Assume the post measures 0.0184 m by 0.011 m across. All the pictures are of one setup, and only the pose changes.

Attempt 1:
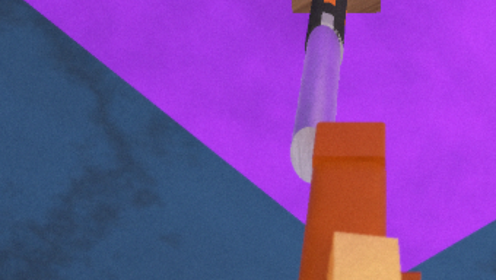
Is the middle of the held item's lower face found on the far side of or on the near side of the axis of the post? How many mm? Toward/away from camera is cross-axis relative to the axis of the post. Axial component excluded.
0.9 mm to the near side
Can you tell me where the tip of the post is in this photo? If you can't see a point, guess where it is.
(311, 156)
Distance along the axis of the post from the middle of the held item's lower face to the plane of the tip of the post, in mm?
1.5 mm

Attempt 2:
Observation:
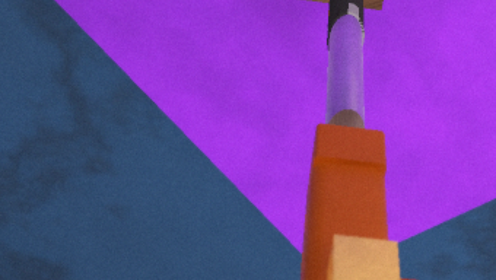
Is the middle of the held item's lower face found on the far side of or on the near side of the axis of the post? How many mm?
0.0 mm
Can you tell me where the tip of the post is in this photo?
(344, 137)
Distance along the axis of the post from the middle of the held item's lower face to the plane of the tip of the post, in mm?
12.7 mm

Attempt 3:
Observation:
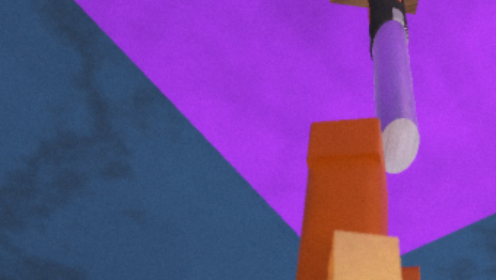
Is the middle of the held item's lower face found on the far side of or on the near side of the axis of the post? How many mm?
2.3 mm to the near side
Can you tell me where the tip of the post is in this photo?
(398, 146)
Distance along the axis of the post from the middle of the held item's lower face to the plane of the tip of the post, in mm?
7.0 mm

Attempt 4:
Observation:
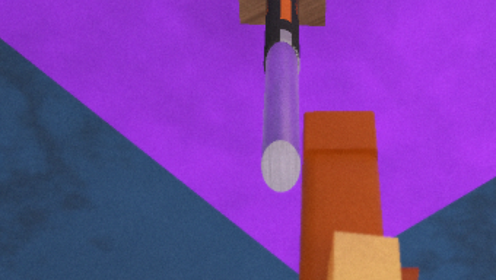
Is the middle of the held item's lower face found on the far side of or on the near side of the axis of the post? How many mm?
14.8 mm to the near side
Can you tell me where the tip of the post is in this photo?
(280, 166)
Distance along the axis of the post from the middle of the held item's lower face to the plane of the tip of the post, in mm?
12.1 mm

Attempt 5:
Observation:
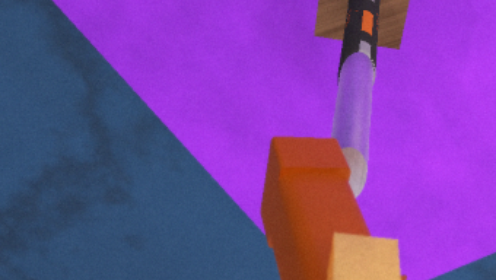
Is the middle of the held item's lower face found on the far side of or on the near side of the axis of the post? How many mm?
0.0 mm
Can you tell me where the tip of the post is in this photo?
(346, 175)
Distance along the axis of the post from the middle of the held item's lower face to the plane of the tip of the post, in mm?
3.8 mm

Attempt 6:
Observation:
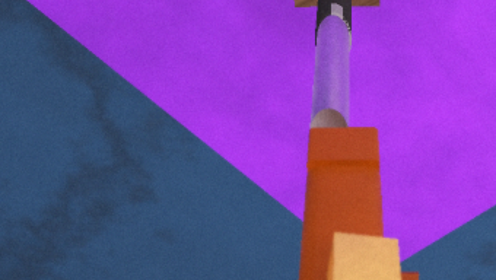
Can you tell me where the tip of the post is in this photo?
(329, 136)
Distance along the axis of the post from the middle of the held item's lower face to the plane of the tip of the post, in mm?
13.3 mm

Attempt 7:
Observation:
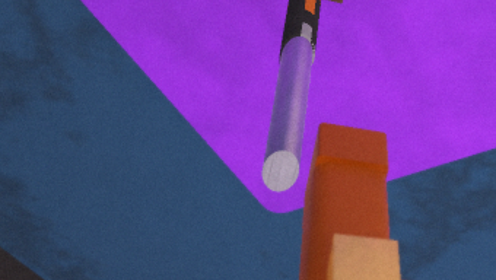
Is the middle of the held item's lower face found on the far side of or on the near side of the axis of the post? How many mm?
24.3 mm to the near side
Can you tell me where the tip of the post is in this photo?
(280, 171)
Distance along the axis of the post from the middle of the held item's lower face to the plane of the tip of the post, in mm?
18.1 mm
